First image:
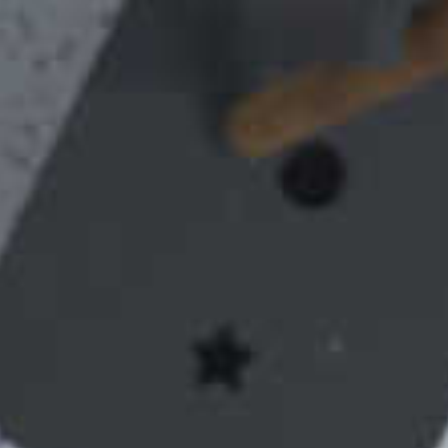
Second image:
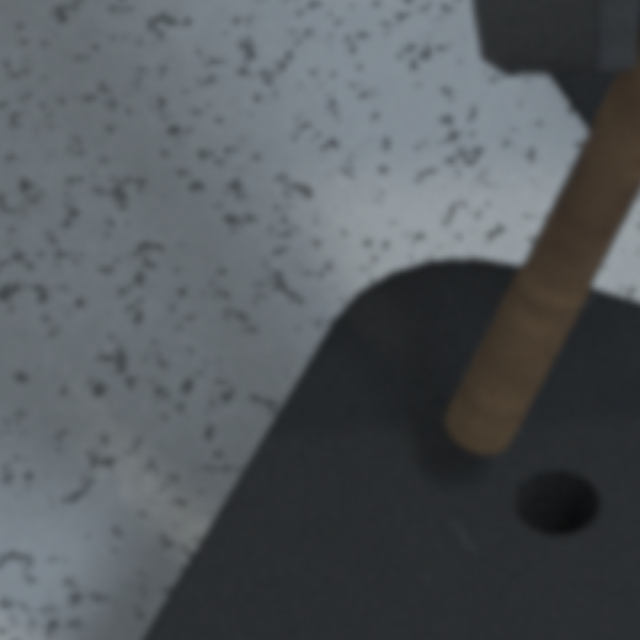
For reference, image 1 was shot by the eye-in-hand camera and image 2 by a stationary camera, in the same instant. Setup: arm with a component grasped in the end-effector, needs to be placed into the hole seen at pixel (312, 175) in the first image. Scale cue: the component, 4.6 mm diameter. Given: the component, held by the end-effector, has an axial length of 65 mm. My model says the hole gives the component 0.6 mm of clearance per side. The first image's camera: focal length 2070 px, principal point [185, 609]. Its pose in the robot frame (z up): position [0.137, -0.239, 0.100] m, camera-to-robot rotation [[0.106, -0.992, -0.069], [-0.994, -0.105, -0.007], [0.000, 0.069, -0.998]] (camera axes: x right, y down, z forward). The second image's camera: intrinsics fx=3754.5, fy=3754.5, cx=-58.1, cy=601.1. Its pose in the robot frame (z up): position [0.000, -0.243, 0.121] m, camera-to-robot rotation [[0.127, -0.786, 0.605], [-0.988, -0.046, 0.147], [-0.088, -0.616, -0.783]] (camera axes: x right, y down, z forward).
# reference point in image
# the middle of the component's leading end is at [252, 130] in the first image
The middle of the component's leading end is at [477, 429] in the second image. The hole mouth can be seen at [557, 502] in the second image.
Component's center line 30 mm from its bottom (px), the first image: [403, 52]
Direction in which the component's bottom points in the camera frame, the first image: [-0.31, -0.05, 0.95]
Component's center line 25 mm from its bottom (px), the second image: [612, 166]
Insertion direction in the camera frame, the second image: [0.09, 0.62, 0.78]
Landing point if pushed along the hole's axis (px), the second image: [476, 471]
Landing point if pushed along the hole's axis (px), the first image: [250, 138]
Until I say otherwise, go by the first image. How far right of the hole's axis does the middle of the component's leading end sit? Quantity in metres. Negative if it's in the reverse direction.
-0.005
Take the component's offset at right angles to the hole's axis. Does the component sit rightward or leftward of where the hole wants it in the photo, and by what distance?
Leftward, 5 mm
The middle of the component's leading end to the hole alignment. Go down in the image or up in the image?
Down
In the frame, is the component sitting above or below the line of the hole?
Above
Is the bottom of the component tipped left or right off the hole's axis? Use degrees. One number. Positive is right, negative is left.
-18
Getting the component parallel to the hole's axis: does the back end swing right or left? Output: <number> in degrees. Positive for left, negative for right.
18
